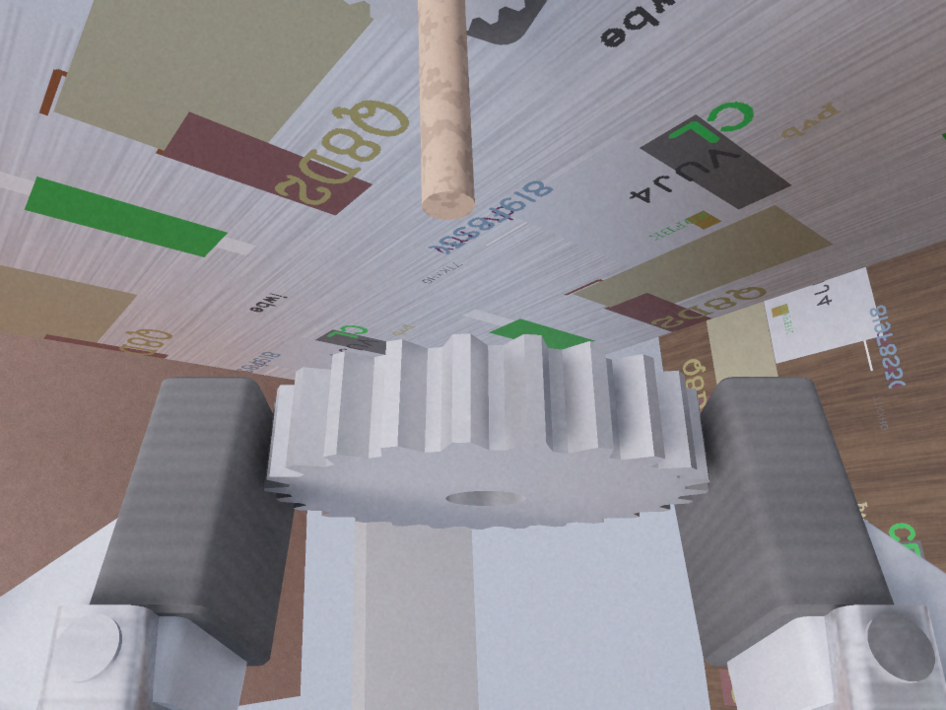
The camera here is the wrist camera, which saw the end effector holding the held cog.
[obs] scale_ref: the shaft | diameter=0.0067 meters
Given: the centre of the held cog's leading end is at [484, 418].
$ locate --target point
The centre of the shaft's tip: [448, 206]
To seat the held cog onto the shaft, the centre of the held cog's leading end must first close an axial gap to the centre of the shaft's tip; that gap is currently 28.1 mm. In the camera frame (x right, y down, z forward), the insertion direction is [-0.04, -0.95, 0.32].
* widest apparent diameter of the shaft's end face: 53 px
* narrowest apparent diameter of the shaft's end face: 28 px
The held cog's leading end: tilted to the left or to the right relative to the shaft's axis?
right
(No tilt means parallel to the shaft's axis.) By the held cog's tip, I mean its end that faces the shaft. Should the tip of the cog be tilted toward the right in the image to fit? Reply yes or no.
no
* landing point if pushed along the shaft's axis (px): [474, 195]
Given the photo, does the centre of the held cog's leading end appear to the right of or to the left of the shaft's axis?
right
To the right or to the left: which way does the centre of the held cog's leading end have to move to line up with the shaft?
left
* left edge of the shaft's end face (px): [422, 207]
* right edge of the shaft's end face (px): [475, 205]
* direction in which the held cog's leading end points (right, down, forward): [0.00, -0.92, 0.39]
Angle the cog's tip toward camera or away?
toward
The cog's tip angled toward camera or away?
away
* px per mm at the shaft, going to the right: 7.9
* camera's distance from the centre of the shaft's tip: 8.5 cm
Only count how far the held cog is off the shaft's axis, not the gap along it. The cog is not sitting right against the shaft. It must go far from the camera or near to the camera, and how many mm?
Far from the camera, by 2 mm.
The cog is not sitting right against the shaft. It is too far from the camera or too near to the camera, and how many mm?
Too near to the camera, by 2 mm.
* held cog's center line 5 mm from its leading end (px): [485, 463]
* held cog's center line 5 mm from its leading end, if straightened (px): [487, 463]
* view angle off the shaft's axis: 59 degrees
